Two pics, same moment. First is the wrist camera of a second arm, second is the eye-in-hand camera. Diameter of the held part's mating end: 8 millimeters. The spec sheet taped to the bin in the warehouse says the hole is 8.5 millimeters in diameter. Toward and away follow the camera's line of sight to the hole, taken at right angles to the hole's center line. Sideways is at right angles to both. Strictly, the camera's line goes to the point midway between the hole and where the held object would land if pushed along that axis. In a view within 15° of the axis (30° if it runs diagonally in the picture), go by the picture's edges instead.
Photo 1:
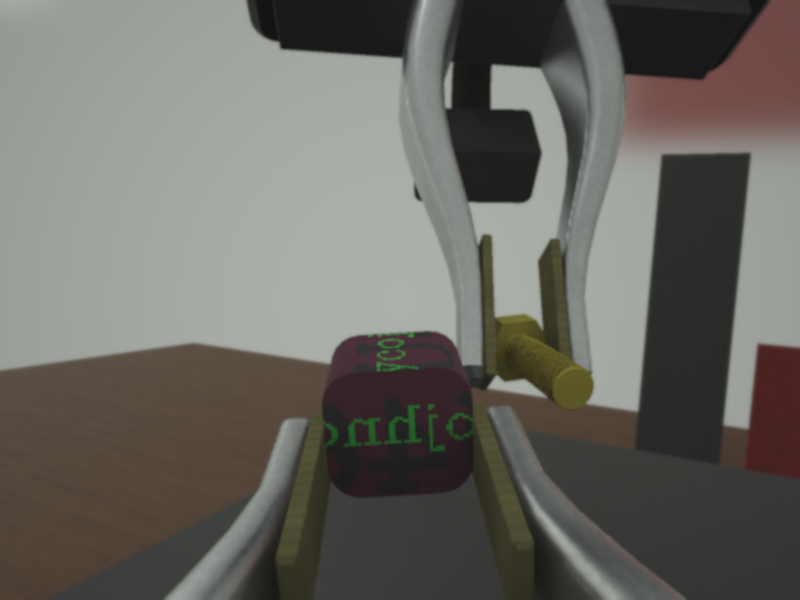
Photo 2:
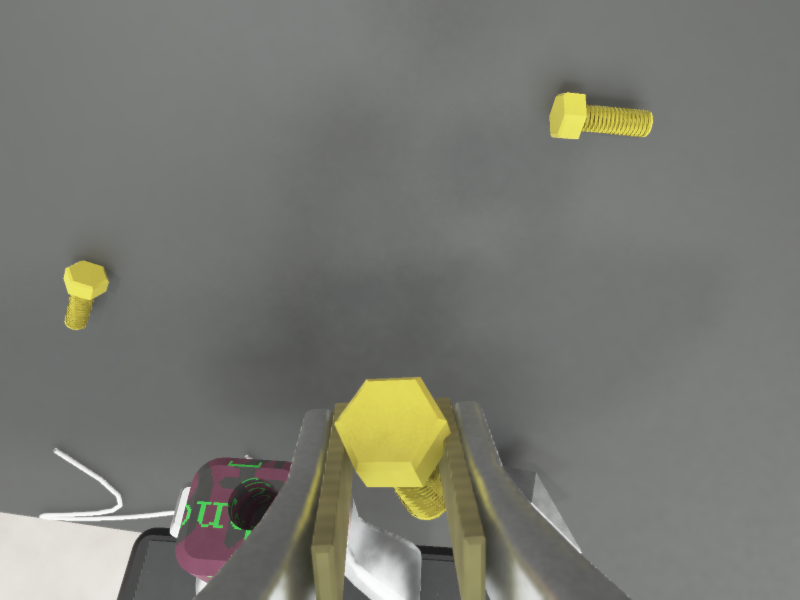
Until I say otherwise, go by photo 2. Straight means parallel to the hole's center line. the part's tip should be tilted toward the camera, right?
no
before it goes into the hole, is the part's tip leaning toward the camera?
yes
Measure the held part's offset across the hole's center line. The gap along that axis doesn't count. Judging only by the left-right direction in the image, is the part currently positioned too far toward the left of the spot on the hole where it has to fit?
No
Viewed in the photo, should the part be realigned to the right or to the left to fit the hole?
Left
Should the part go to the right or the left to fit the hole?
It should go to the left.
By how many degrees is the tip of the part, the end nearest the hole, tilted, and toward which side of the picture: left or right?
9.2° to the right
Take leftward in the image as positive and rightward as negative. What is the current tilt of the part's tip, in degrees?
-9.2°
